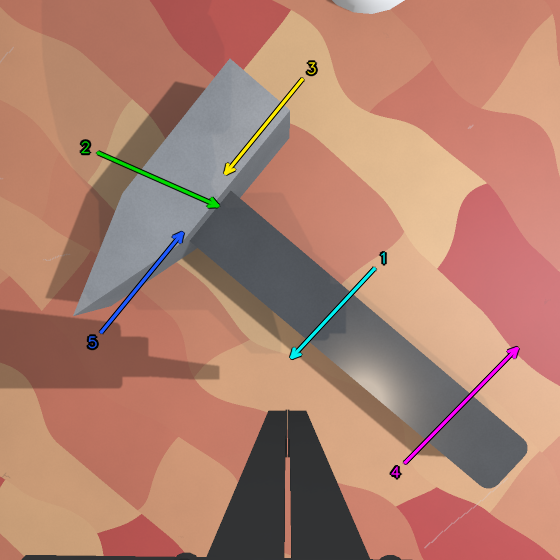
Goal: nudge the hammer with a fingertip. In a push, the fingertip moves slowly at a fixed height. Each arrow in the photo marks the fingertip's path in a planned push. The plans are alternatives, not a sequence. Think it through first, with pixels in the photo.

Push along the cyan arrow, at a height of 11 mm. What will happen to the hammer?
Center of mass: [207, 201]
Path: [374, 268] to [291, 357]
Looking along the push, its line passes 79 mm left of the center of mass.
Pushing on the left turns it clockwise.
Answer: It slides, and turns clockwise by about 30° (seen from above).

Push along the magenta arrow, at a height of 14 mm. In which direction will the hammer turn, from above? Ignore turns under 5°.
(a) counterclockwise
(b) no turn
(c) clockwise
Center of mass: [207, 201]
Path: [405, 462] to [516, 348]
Looking along the push, its line passes 153 mm right of the center of mass.
Pushing on the right turns it counterclockwise.
Answer: a
